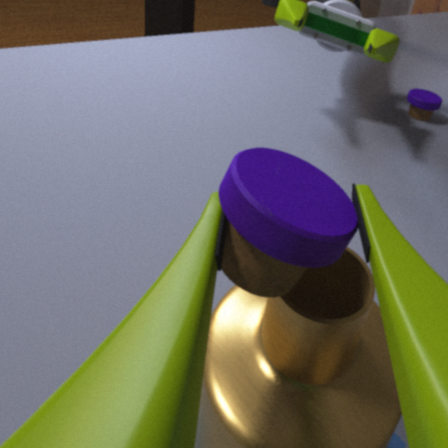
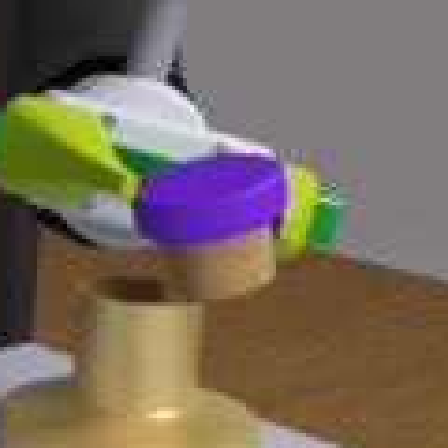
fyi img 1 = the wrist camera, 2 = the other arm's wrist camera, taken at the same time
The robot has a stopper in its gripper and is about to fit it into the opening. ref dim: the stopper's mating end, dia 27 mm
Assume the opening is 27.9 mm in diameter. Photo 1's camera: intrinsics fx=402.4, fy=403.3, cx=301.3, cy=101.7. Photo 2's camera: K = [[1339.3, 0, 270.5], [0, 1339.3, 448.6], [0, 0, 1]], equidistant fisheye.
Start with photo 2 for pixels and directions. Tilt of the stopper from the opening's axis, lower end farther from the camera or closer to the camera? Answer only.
Farther

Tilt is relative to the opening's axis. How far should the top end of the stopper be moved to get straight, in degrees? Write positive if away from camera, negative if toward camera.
+10°

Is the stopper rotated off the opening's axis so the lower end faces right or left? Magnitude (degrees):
16° right

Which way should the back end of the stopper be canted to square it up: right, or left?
It should be canted right.

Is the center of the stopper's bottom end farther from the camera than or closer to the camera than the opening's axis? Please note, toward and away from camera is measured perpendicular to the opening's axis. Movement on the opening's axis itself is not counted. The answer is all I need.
Farther

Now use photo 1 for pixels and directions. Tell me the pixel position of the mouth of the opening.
(323, 275)

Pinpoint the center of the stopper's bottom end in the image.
(256, 260)

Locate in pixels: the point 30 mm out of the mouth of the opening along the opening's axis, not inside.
(344, 195)

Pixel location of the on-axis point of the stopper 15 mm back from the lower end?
(279, 219)

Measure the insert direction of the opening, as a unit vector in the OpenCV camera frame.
[-0.16, 0.89, 0.42]

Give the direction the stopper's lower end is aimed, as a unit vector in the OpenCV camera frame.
[-0.45, 0.85, 0.27]

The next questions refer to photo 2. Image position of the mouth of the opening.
(141, 290)

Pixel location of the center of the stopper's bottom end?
(224, 277)

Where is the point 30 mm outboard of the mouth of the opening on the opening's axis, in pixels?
(153, 168)

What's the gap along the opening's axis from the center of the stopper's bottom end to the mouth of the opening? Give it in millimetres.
4 mm

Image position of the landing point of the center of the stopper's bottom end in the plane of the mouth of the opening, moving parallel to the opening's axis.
(222, 294)

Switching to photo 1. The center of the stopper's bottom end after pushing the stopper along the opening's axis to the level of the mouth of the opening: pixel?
(254, 271)

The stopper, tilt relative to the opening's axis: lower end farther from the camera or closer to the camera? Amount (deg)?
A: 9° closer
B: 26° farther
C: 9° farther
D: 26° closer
A
